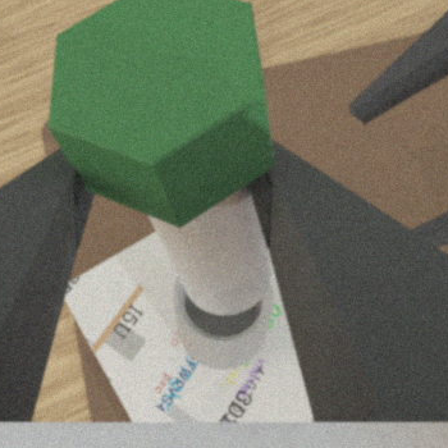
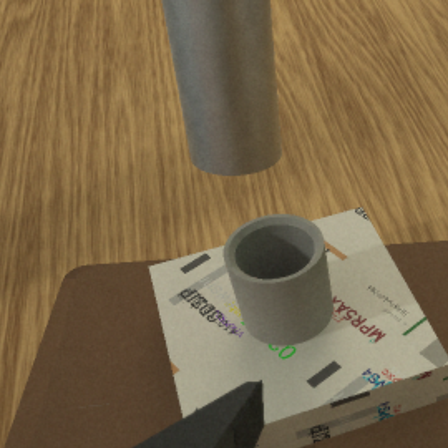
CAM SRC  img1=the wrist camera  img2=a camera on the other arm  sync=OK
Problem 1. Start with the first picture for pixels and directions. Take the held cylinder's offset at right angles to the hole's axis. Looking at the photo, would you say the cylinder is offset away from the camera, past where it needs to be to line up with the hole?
No

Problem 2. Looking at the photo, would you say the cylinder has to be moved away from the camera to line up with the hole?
Yes

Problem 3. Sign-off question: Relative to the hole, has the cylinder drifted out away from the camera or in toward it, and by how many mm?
In toward the camera, 5.2 mm

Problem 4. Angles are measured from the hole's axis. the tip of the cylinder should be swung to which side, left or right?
left

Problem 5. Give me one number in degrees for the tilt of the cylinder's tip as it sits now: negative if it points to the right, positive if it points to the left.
-9°

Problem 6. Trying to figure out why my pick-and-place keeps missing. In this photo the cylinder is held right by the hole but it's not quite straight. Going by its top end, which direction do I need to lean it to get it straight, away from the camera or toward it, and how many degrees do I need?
Toward the camera, 2°

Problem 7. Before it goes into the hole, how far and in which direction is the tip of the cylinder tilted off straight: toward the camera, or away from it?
2° toward the camera
